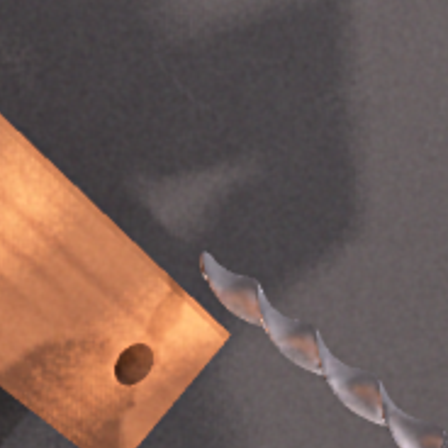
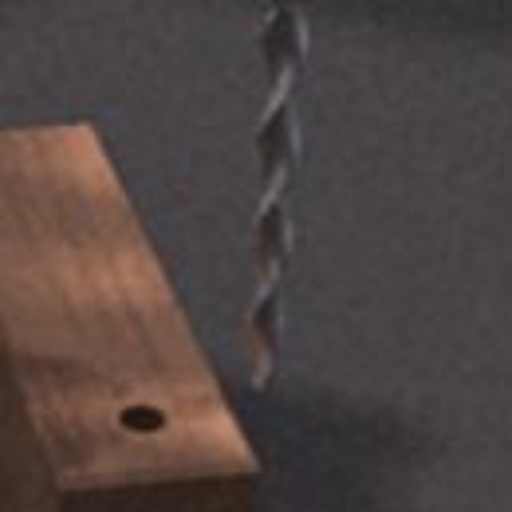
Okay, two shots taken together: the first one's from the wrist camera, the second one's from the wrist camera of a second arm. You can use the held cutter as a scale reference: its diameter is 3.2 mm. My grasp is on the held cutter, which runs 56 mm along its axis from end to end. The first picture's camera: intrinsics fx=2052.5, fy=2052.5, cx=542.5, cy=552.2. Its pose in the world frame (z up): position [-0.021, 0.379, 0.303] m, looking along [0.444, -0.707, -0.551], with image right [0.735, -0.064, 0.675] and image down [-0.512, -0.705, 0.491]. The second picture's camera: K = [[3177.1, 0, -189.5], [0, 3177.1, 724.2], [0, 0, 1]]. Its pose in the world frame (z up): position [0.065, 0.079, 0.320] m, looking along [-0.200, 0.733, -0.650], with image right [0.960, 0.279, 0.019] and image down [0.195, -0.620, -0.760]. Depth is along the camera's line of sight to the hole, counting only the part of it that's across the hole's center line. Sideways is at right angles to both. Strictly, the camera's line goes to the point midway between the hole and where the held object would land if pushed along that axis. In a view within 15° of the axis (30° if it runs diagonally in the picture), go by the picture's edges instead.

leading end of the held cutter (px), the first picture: (208, 267)
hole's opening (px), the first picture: (134, 364)
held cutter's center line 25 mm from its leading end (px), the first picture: (395, 417)
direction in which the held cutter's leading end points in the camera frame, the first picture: [-0.63, -0.52, 0.58]
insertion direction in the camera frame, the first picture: [-0.67, -0.49, 0.55]
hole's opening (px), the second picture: (142, 418)
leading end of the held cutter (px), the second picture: (260, 376)
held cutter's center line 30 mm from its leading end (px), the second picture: (285, 14)
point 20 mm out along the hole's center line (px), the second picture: (166, 187)
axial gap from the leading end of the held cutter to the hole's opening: 0.14 cm
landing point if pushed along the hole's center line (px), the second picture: (258, 392)
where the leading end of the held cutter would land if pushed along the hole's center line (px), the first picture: (198, 260)

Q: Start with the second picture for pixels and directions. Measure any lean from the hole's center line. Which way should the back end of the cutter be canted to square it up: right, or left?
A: It should be canted right.

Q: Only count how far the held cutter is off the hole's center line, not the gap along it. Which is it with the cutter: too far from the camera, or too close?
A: Too far from the camera, 5.1 mm.

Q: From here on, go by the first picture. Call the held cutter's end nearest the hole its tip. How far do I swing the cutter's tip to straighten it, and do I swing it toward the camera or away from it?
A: 1.8°, toward the camera

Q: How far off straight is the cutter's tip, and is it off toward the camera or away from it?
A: 1.8°, away from the camera
